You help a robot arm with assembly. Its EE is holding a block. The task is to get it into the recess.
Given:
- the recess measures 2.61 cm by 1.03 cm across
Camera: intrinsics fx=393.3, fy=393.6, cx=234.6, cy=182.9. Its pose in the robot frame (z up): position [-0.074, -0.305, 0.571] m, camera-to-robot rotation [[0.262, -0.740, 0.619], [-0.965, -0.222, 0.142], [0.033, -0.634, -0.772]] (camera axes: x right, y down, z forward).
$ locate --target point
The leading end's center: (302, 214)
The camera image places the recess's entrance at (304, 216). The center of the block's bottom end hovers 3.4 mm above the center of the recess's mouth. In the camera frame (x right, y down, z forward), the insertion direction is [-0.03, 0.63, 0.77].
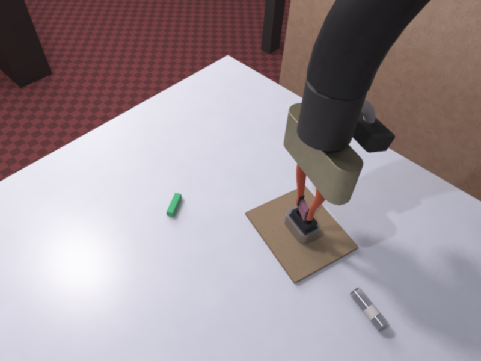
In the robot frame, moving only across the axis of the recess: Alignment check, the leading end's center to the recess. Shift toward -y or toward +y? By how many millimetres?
-y, 3.2 mm
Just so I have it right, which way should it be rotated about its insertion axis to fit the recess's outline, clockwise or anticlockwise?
Anticlockwise
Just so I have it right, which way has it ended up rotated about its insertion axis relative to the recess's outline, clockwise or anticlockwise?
Clockwise
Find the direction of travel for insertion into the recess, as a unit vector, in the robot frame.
[0.00, 0.00, -1.00]
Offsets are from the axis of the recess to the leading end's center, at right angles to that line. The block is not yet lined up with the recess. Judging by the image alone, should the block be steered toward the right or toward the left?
Toward the right
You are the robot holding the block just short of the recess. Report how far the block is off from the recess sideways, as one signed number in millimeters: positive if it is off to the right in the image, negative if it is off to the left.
-3.1 mm
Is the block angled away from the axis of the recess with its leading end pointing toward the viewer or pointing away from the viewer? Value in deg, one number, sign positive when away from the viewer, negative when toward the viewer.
-2
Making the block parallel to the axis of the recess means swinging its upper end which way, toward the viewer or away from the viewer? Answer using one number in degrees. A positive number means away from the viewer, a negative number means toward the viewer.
-2
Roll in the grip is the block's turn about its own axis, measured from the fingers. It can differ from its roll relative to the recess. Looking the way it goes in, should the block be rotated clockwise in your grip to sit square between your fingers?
No
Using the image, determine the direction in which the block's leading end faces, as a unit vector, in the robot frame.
[-0.04, -0.02, -1.00]
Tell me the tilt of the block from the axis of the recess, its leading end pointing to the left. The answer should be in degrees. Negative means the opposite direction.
-1
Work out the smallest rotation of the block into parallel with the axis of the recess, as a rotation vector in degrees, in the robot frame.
[1, -2, 0]
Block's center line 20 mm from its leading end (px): (305, 206)
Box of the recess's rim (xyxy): [296, 208, 312, 224]
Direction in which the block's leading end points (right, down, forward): [-0.03, 0.67, 0.74]
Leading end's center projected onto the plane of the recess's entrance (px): (302, 216)
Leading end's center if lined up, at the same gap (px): (305, 215)
